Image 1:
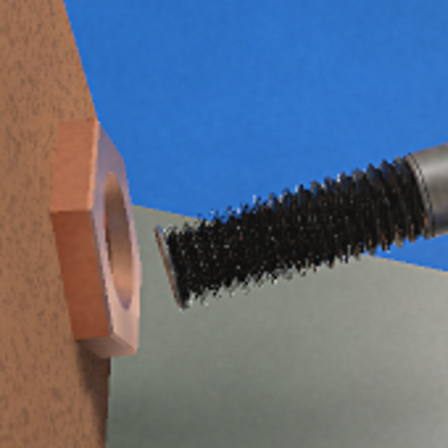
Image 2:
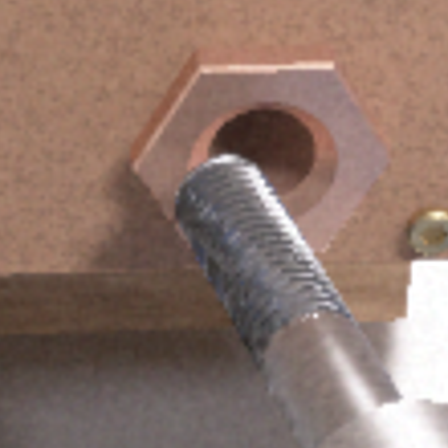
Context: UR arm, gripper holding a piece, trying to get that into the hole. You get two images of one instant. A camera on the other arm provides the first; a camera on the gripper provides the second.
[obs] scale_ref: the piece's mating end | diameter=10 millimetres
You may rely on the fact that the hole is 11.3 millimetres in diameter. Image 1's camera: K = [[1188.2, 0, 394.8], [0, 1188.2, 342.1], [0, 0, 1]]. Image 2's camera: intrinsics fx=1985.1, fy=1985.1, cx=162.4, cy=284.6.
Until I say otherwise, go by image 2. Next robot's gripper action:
Tilt the piece's rear end 13° to the left, pivoting on its leading end. Shift the piece 4.9 mm to the right and 0.8 mm away from the viewer. Then slide it straight in.
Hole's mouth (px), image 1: (119, 240)
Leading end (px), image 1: (166, 269)
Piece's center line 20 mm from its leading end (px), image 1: (345, 217)
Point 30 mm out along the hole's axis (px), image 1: (391, 215)
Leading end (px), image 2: (219, 196)
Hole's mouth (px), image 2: (263, 165)
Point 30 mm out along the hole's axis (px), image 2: (296, 349)
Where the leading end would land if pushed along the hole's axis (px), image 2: (215, 167)
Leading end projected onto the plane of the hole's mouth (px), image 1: (117, 274)
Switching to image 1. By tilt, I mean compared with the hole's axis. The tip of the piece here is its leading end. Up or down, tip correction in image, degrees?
Up 11°
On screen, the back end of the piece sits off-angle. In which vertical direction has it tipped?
Up
